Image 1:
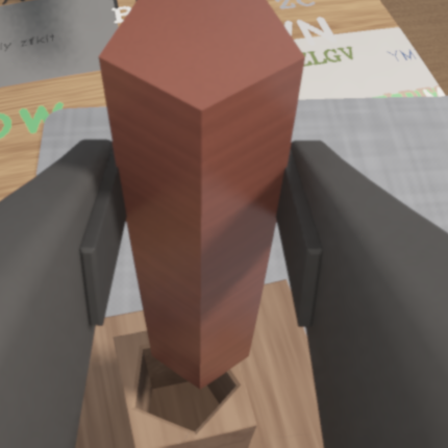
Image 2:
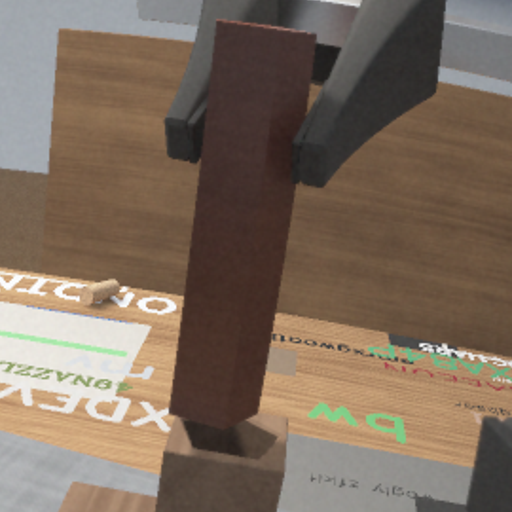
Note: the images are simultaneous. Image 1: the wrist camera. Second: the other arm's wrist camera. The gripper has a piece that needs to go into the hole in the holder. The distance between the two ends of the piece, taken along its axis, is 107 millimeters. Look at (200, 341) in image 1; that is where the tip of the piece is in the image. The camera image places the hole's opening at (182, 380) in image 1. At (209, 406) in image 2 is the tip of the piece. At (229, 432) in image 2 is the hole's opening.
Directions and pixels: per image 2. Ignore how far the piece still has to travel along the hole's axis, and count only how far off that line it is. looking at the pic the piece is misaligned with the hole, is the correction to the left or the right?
to the right
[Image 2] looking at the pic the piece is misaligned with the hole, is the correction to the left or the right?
to the right
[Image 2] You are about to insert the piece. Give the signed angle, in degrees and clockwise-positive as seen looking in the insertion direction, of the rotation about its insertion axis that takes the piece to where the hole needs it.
-14°
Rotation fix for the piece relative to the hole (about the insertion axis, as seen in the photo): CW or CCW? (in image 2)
CCW
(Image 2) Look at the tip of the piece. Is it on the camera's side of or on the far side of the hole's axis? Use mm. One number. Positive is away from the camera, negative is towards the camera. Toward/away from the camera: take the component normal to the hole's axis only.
-6.6
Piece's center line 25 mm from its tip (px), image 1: (200, 304)
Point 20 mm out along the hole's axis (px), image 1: (180, 357)
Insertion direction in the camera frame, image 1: [0.01, 0.65, 0.76]
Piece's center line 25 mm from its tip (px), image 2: (222, 325)
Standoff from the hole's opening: 10.4 mm
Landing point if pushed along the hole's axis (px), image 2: (204, 439)
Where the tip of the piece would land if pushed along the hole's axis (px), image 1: (200, 354)
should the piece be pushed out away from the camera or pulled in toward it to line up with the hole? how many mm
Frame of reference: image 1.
pulled in toward the camera, 8.0 mm
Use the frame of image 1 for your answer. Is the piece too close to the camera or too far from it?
Too far
